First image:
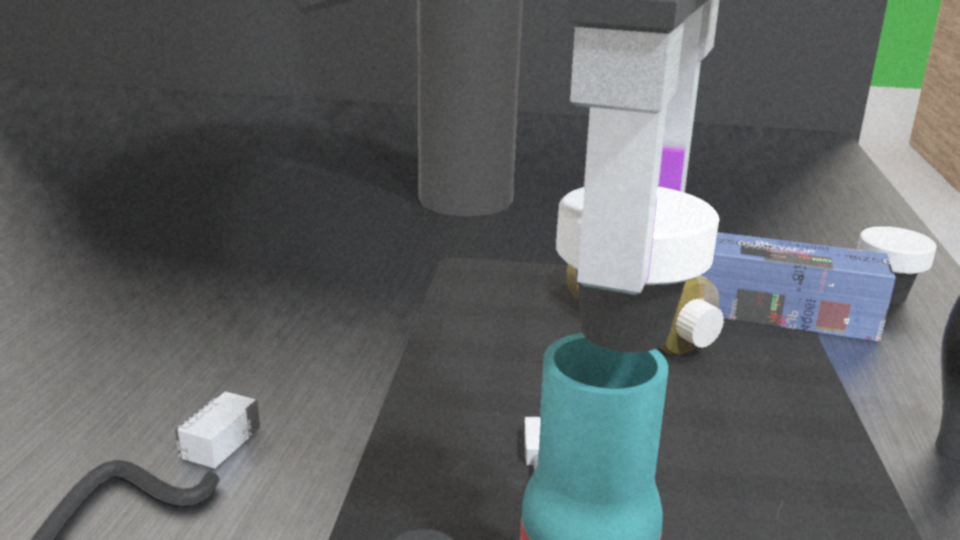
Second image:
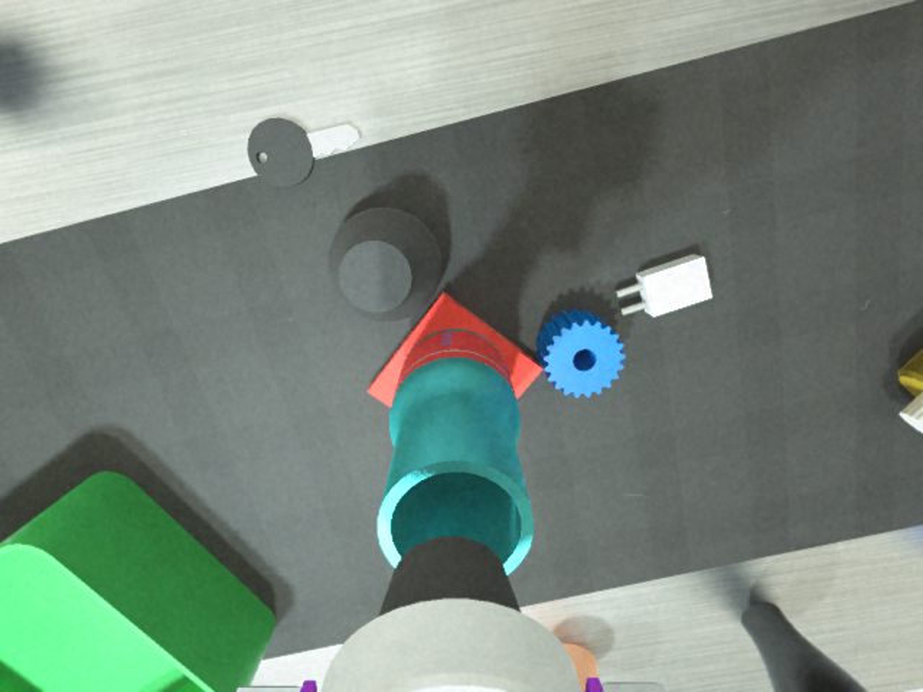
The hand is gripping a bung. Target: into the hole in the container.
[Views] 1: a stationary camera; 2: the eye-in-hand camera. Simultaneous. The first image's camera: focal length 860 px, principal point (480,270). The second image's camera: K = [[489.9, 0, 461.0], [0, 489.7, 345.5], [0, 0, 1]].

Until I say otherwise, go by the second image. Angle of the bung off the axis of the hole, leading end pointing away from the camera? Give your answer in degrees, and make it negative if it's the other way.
0
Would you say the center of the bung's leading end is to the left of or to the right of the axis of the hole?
Left
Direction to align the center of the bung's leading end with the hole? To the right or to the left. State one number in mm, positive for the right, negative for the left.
1.4
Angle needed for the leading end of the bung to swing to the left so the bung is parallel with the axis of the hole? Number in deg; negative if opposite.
-1
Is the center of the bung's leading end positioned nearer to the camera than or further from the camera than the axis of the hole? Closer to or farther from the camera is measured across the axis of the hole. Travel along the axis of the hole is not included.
Further
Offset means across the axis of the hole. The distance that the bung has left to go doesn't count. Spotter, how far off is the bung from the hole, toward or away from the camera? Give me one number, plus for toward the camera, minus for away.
-4.9 mm
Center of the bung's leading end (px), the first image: (624,331)
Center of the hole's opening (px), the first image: (605,361)
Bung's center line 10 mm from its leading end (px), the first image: (627,300)
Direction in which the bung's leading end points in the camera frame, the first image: [-0.03, 0.92, 0.39]
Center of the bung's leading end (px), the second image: (449,583)
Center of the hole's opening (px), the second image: (455,529)
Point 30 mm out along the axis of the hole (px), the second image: (456,639)
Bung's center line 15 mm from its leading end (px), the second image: (450,645)
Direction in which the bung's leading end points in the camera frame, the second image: [-0.03, -0.31, 0.95]
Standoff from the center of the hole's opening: 11.7 mm
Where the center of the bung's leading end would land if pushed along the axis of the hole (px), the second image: (449,546)
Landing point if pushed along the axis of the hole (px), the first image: (620,366)
